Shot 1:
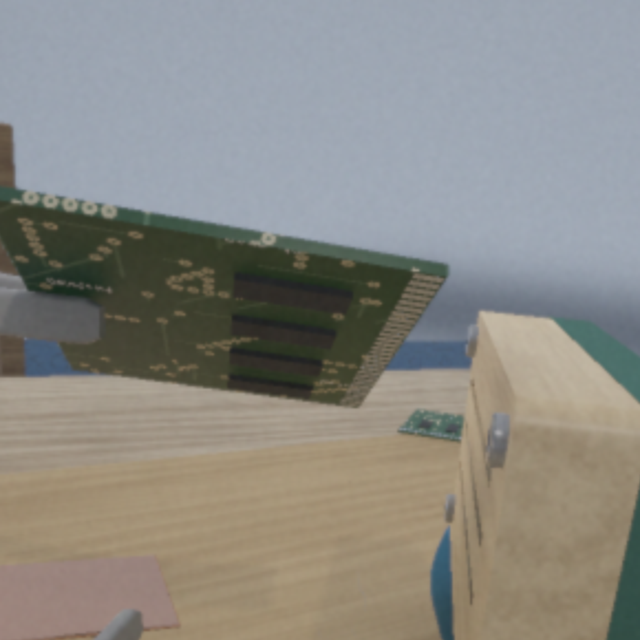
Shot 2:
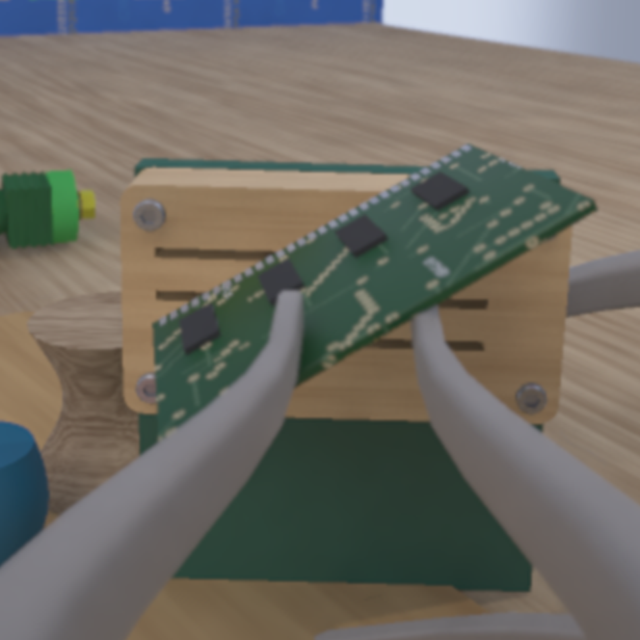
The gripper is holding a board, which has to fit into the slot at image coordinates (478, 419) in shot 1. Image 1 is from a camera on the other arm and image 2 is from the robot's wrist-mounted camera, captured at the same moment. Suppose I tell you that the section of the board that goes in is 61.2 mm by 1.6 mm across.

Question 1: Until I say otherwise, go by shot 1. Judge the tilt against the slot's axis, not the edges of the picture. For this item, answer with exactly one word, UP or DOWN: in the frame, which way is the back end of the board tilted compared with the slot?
UP

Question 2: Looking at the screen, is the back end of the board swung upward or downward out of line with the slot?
upward

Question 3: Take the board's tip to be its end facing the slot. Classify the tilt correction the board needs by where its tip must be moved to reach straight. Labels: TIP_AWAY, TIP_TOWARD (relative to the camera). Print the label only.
TIP_TOWARD

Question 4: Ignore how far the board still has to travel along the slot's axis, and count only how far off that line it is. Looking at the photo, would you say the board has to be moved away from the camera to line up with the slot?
Yes

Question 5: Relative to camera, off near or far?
Near

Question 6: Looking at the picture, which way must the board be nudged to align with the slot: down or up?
Down

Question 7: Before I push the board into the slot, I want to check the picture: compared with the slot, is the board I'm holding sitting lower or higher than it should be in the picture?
higher

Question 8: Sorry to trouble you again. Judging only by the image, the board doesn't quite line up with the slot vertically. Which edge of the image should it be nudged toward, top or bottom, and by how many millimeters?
Bottom, 8.5 mm
